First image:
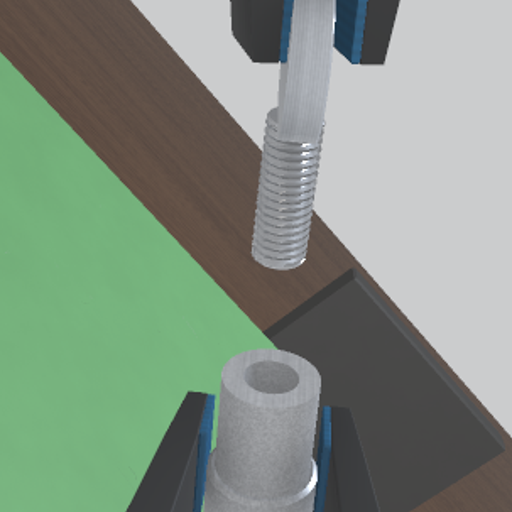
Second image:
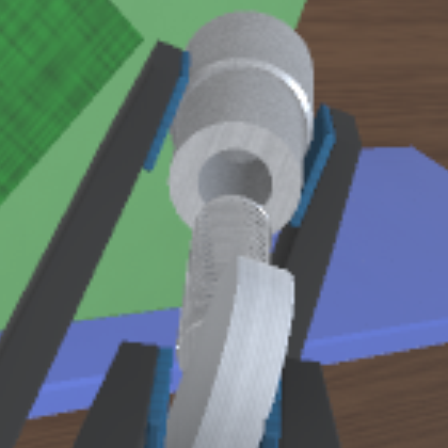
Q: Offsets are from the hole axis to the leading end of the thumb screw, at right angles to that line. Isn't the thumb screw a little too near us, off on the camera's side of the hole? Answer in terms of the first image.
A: No

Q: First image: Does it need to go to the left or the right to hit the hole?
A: right

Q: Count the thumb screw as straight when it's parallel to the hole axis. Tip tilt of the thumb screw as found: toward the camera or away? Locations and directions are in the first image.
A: As found, the tip is tilted 5° away from the camera.

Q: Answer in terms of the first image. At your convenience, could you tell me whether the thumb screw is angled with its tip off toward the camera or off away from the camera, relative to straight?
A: Away

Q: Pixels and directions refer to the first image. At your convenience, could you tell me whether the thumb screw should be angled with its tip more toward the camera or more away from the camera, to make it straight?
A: Toward
